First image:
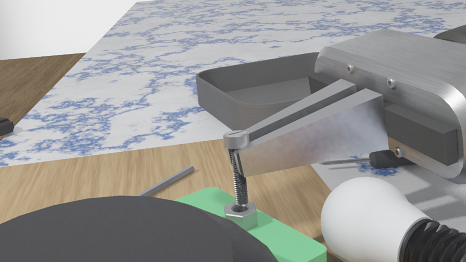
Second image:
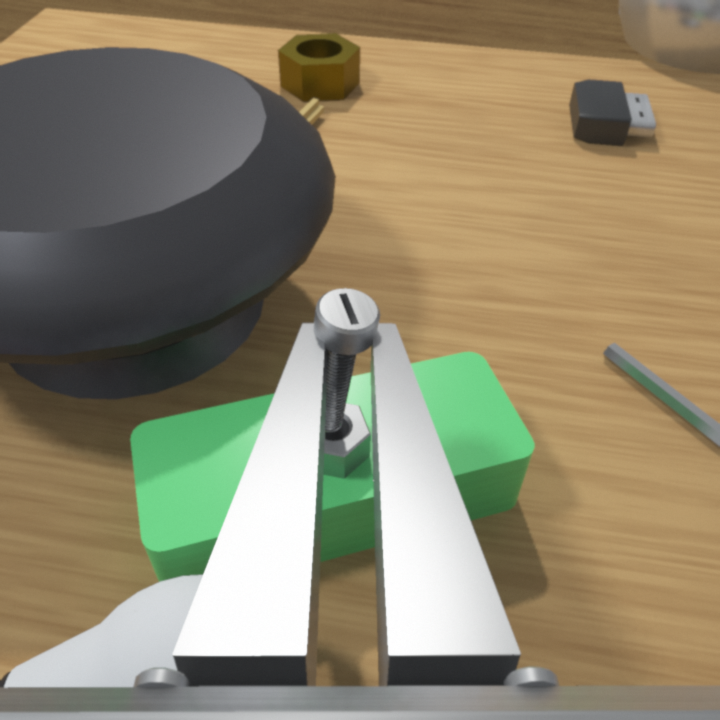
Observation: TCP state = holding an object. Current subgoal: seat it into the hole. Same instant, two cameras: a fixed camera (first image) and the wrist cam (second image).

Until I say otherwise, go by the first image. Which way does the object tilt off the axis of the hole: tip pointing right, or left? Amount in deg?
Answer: right, 1°
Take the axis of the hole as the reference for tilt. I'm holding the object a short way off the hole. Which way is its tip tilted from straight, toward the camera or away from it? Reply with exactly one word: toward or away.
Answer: toward
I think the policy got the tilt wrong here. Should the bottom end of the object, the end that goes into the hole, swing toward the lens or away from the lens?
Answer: away
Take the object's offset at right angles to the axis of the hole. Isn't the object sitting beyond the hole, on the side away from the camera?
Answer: No
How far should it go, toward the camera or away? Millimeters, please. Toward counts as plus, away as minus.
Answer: -0.7 mm
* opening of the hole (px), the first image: [240, 208]
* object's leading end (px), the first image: [242, 203]
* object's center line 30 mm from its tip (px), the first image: [236, 139]
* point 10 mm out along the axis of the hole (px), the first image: [238, 188]
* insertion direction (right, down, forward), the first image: [0.07, 0.94, 0.33]
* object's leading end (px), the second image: [328, 421]
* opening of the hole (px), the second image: [333, 425]
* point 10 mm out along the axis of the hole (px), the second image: [332, 395]
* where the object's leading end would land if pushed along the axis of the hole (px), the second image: [328, 429]
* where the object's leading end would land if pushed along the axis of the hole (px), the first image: [242, 208]
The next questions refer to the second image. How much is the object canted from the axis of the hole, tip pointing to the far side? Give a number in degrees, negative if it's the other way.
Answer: 2
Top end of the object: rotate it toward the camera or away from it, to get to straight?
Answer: Away
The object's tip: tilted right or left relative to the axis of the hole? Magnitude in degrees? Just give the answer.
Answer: left, 7°
